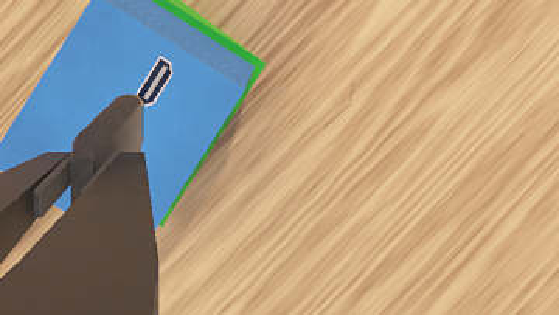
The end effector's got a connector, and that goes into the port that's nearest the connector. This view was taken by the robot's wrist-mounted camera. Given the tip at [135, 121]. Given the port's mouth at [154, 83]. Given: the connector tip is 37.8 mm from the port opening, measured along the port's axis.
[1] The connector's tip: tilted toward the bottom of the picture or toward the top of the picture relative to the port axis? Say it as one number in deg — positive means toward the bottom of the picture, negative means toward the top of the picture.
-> 0.5
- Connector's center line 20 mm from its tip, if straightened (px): [116, 144]

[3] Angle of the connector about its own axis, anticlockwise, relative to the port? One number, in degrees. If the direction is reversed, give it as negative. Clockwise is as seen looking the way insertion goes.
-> 32.6

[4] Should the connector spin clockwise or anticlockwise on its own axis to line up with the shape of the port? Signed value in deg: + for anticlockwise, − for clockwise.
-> -32.6
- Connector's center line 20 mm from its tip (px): [116, 143]

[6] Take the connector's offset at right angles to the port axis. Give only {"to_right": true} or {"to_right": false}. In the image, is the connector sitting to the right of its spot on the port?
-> {"to_right": true}
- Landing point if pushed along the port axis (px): [163, 88]
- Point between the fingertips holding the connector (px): [97, 161]

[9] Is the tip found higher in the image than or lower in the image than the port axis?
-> Lower

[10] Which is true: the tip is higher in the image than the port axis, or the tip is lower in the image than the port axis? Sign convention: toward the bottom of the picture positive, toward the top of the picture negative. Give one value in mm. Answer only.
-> 1.4
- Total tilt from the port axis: 0.6°
